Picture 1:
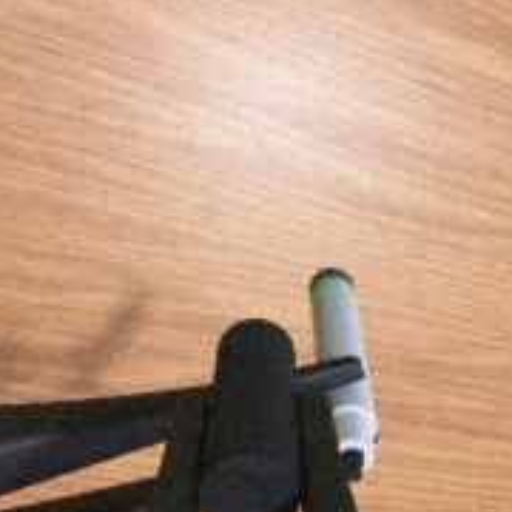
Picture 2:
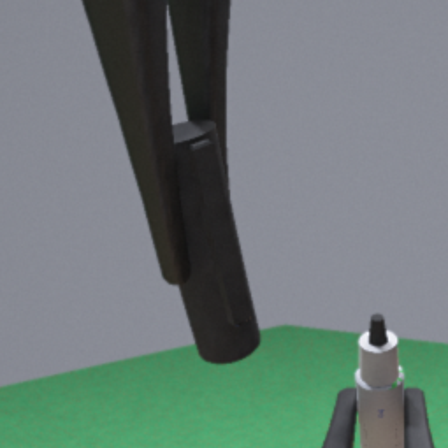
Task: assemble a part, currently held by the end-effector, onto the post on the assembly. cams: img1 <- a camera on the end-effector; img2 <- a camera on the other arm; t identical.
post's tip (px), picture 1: (354, 476)
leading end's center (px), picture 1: (255, 354)
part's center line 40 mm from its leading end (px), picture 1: (251, 464)
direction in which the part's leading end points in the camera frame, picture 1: [-0.01, -0.38, 0.93]
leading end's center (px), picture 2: (229, 345)
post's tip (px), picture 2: (377, 317)
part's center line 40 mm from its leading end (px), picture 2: (188, 178)
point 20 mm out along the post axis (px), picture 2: (374, 241)
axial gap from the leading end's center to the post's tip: 1.3 mm
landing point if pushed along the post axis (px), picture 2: (230, 349)
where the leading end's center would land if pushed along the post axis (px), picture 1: (255, 350)
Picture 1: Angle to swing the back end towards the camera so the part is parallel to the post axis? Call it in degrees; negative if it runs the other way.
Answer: -3.7
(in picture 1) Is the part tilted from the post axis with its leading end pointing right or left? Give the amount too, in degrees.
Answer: 0.0 degrees
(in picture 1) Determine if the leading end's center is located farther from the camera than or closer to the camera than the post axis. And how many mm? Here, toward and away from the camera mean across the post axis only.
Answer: closer, 30.2 mm
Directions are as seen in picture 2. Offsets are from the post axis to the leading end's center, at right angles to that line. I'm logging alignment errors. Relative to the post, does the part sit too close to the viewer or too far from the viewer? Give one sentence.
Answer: It sits too close to the viewer.
